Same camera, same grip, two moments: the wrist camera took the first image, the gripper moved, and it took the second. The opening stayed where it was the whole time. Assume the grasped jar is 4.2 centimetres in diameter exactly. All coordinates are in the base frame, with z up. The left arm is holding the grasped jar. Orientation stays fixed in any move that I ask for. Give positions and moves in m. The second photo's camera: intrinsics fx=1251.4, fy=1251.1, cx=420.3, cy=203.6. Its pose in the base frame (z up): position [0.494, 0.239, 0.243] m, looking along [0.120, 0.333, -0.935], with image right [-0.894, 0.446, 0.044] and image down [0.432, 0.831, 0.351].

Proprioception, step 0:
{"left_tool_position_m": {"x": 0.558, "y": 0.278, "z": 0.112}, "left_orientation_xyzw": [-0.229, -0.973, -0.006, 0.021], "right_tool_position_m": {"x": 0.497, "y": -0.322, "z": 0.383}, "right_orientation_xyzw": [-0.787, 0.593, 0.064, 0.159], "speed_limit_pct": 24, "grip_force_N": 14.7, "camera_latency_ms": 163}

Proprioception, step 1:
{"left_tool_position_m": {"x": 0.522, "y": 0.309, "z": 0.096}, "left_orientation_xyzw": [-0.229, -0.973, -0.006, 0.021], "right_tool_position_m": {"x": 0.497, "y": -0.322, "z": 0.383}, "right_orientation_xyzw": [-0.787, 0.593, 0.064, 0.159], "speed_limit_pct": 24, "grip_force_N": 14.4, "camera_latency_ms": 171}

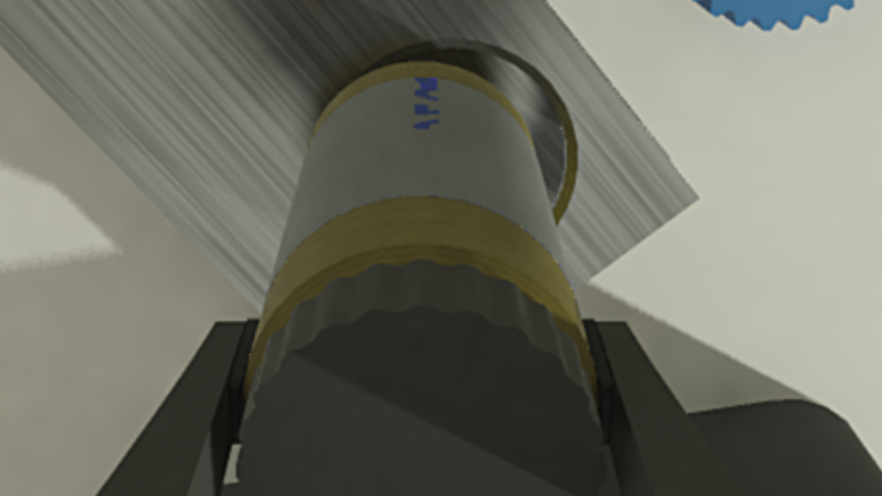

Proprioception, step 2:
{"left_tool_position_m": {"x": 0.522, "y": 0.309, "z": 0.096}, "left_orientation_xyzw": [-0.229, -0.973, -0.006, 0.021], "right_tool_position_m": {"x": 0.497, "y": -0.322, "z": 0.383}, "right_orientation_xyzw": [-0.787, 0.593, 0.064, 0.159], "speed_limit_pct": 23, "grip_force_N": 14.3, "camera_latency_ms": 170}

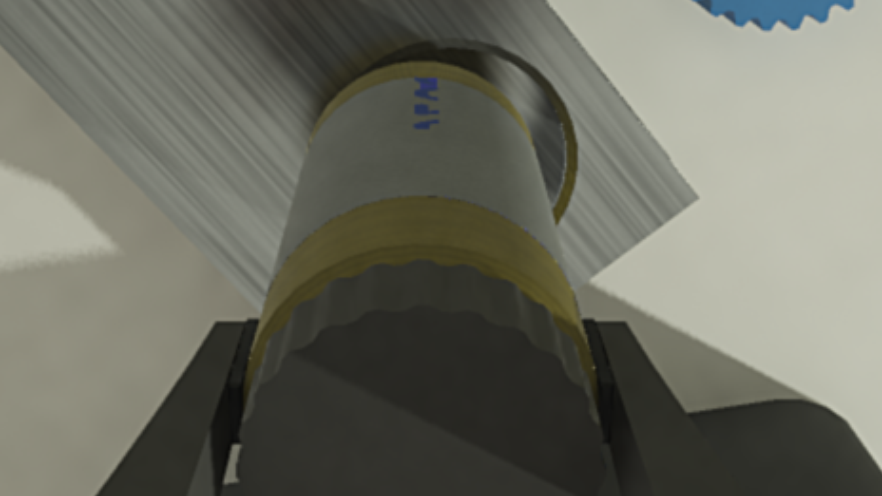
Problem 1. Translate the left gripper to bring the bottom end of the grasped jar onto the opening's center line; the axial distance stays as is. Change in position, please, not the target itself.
{"x": -0.005, "y": 0.002, "z": 0.000}
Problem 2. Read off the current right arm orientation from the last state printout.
[-0.787, 0.593, 0.064, 0.159]
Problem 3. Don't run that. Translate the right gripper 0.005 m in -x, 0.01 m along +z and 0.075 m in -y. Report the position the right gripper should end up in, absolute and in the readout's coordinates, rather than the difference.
{"x": 0.492, "y": -0.397, "z": 0.393}
